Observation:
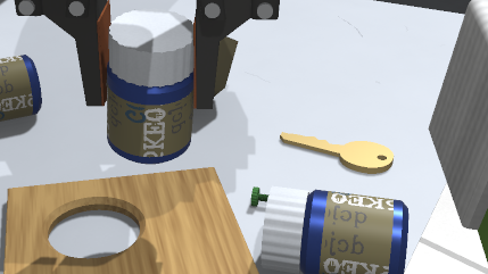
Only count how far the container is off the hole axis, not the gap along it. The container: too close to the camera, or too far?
Too far

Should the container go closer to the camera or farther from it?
Closer

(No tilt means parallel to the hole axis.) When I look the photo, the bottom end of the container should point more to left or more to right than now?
right

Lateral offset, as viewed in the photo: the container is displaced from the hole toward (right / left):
Right

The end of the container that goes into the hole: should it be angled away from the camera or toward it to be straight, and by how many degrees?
Toward the camera, 9°

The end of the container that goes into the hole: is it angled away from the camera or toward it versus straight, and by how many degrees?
Away from the camera, 9°

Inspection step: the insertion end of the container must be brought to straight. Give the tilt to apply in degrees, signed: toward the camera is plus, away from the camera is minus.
9°
